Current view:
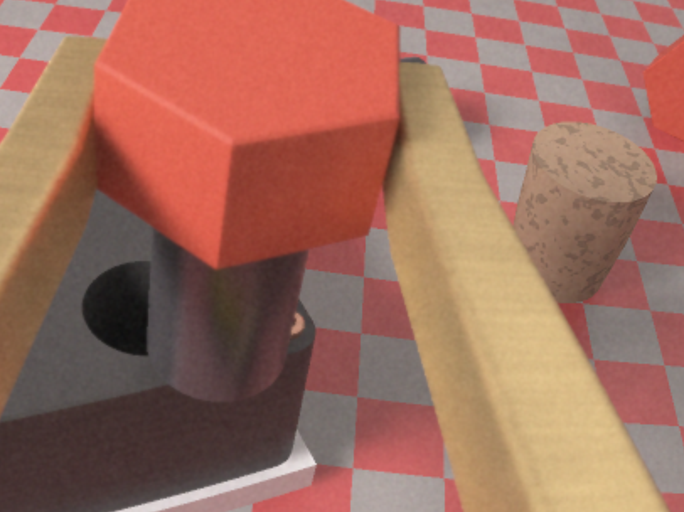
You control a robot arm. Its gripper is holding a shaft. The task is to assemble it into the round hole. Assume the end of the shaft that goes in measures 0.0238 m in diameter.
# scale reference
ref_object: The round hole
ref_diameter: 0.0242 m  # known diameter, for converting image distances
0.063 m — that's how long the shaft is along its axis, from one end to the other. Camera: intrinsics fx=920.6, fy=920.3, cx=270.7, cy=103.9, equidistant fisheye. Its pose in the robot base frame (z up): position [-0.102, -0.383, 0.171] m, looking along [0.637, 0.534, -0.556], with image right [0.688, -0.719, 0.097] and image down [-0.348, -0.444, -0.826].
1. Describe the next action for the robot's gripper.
Tilt the shaft's back end 2° farther from the camera, pivoting on its leading end. Shift the shaft 12.5 mm left and 12.2 mm farther from the camera. Then slide it straight in.

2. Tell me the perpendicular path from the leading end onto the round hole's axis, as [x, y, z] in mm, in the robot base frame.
[-0.5, 17.5, 0.0]

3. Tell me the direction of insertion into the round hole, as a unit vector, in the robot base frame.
[0.00, 0.00, -1.00]

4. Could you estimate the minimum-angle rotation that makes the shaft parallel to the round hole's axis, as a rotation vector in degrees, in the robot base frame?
[-2, 0, 0]

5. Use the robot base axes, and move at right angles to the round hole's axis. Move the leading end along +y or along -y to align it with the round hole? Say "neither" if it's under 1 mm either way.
+y
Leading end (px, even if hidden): [216, 352]
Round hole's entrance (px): [147, 306]
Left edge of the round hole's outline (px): [82, 302]
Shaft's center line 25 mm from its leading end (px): [229, 252]
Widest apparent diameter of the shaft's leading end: 115 px
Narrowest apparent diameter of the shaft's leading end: 88 px
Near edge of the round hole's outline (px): [143, 356]
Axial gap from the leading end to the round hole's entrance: 2.1 mm
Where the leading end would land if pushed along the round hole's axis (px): [215, 360]
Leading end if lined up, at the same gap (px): [147, 298]
